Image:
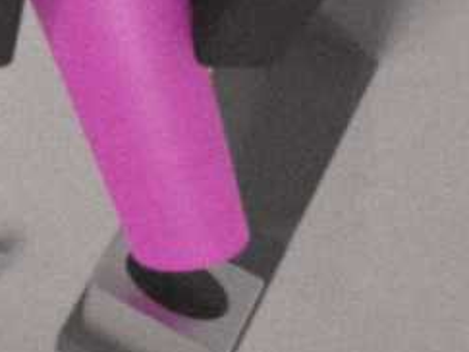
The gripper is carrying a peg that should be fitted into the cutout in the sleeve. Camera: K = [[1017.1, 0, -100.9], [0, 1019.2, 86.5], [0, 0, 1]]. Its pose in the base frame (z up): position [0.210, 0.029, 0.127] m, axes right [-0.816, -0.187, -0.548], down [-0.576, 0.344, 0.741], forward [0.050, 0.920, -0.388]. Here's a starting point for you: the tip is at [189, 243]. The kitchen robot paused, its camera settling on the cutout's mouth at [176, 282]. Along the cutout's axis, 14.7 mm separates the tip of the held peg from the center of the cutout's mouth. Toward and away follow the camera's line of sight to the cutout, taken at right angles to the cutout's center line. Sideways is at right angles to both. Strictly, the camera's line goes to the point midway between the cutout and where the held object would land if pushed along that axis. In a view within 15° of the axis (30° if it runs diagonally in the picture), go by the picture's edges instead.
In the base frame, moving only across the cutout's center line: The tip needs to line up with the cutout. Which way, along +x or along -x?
-x
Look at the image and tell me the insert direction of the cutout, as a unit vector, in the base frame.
[-0.30, 0.95, 0.00]
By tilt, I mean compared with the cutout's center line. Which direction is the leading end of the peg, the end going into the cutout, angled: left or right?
right
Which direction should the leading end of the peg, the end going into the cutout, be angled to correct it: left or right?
left
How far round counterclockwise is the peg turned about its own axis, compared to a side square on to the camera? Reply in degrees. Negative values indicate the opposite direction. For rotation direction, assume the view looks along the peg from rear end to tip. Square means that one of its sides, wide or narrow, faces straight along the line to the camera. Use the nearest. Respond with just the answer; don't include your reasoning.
-7
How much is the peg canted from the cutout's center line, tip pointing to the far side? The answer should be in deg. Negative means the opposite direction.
0
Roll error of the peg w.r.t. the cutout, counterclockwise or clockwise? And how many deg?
33° counterclockwise
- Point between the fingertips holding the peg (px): [97, 9]
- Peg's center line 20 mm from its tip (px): [161, 157]
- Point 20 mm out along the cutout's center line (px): [202, 231]
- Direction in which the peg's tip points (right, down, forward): [0.37, 0.62, 0.69]
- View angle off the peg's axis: 32°
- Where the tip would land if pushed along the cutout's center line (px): [171, 279]
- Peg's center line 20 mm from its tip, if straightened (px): [219, 180]
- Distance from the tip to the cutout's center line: 0.8 mm
